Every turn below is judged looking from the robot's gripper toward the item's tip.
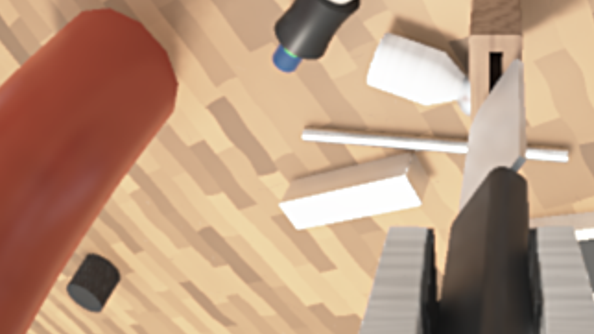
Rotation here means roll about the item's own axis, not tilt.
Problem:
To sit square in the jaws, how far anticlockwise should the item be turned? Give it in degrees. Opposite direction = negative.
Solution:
32.4
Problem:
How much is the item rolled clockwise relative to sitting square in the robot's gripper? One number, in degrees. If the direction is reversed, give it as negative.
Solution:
32.4
